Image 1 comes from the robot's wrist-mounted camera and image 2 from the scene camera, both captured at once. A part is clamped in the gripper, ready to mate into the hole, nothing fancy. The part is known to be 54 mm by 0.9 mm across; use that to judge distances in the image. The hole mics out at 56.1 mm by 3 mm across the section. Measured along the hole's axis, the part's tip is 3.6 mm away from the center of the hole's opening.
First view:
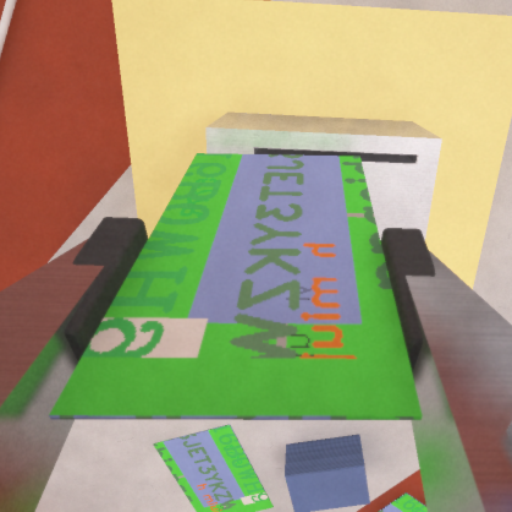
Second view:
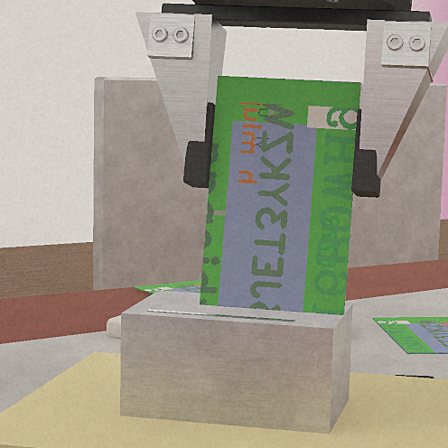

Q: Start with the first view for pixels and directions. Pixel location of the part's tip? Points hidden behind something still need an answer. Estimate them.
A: [278, 155]
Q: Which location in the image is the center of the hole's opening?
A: [336, 156]
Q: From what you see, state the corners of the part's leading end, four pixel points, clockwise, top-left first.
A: [201, 153], [355, 155], [355, 158], [201, 155]
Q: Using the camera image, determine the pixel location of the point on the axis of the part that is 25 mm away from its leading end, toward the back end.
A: [272, 195]
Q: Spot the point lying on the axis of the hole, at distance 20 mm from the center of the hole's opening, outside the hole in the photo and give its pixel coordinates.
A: [341, 172]
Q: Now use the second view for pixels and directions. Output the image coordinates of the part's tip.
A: [271, 309]
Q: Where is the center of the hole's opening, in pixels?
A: [220, 315]
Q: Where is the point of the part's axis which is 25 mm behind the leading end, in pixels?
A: [276, 242]
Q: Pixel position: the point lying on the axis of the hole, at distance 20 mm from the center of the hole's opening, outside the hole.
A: [221, 262]
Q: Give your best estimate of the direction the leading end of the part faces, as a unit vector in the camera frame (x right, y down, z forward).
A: [-0.07, 1.00, -0.06]
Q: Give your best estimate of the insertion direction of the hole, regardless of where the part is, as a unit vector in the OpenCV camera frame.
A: [-0.04, 0.99, 0.15]
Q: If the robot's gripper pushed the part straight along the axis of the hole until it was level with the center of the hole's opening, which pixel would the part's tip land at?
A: [270, 319]
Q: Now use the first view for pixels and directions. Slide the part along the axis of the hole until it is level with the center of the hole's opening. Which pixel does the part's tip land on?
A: [279, 153]
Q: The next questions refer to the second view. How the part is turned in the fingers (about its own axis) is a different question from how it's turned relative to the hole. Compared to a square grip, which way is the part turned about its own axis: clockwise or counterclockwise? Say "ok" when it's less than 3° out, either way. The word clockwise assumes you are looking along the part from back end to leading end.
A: ok
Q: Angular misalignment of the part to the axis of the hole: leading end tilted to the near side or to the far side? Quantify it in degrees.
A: Near side, 12°
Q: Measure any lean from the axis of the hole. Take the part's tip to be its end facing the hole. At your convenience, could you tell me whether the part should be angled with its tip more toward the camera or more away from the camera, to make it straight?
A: Away
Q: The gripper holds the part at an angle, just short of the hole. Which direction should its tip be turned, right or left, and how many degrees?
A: Right, 3 degrees
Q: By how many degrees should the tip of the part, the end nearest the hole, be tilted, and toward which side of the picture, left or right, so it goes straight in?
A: 3° to the right
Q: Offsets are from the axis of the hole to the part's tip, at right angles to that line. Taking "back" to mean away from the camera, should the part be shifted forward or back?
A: back
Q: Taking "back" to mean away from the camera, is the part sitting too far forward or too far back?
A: too far forward
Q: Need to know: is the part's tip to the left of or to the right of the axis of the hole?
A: Right
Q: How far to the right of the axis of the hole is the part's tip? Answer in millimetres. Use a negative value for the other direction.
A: 18.8
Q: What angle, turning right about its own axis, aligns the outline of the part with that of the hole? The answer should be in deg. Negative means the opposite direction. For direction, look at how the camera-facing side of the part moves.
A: -2
